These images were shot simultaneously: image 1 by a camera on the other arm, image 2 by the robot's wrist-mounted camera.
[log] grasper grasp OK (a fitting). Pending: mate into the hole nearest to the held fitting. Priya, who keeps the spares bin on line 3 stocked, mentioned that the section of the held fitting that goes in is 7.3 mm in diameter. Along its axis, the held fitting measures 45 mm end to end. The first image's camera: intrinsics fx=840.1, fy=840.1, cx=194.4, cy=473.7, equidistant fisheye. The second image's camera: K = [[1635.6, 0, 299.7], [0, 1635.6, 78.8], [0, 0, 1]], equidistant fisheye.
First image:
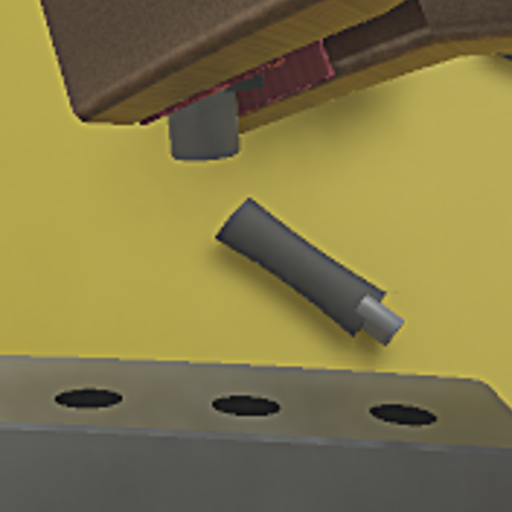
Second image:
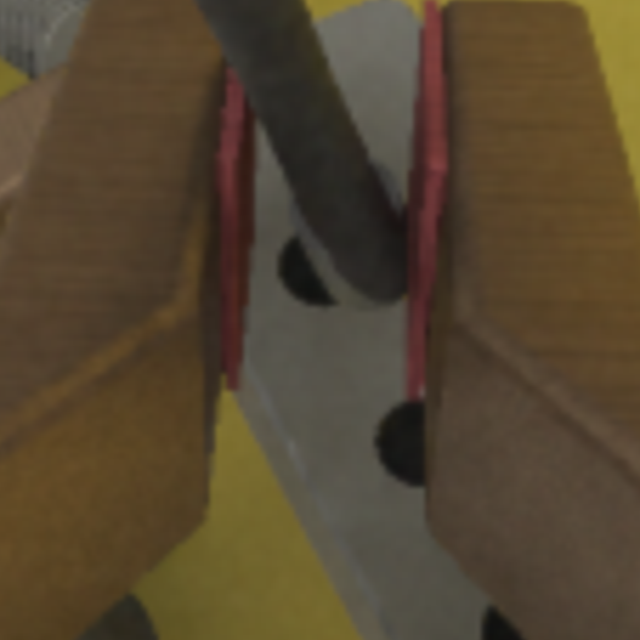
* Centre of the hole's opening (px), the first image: (246, 405)
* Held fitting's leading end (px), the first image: (205, 154)
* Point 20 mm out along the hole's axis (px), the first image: (255, 233)
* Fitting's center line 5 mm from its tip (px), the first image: (201, 108)
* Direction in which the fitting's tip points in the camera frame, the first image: [0.08, 0.83, 0.55]
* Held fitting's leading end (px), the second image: (373, 265)
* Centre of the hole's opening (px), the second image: (422, 442)
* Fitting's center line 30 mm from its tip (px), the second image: (268, 39)
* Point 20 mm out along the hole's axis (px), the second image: (442, 357)
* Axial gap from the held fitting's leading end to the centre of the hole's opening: 28.6 mm
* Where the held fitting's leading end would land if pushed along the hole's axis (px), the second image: (358, 403)
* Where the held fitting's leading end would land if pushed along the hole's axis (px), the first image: (196, 411)
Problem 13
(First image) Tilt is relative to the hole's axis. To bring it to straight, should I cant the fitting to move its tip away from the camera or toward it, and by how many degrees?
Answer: Tip toward the camera, 12°
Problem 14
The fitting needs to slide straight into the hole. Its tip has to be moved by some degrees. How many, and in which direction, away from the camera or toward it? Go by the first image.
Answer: 12 degrees, toward the camera.
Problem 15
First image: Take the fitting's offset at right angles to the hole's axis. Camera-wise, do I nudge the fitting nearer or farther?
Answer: farther
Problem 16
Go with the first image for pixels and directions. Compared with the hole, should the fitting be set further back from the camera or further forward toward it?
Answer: Further back
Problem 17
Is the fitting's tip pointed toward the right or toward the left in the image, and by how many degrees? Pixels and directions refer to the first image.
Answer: Toward the right, 6°
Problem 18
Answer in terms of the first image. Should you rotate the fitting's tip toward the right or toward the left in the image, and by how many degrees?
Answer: Toward the left, 6°
